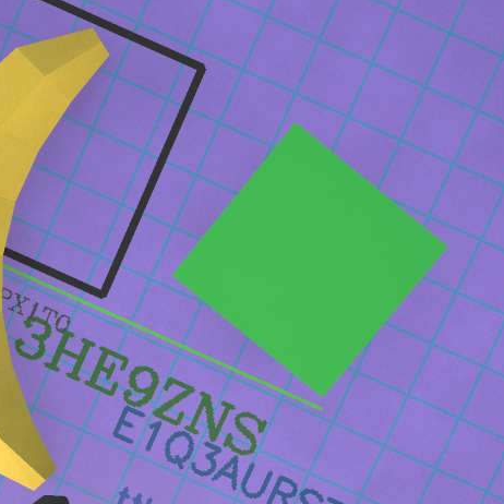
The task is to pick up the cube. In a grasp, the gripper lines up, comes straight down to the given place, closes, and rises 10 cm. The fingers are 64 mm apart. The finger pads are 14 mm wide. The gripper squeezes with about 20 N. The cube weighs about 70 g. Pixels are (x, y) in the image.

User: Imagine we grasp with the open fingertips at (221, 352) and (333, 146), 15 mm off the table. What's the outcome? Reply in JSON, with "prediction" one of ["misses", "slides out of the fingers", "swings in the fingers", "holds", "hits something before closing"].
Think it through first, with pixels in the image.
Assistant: Way in: clear.
The fingers overlap it by 28 mm from their tips.
Width at the pads: 45 mm
Once gripped, the pads press on it about 10° from head-on.
Weight: about 70 g
Center of mass: (297, 260), 6 mm horizontally from the middle of where it's gripped
The pads can hold that.
Answer: {"prediction": "holds"}
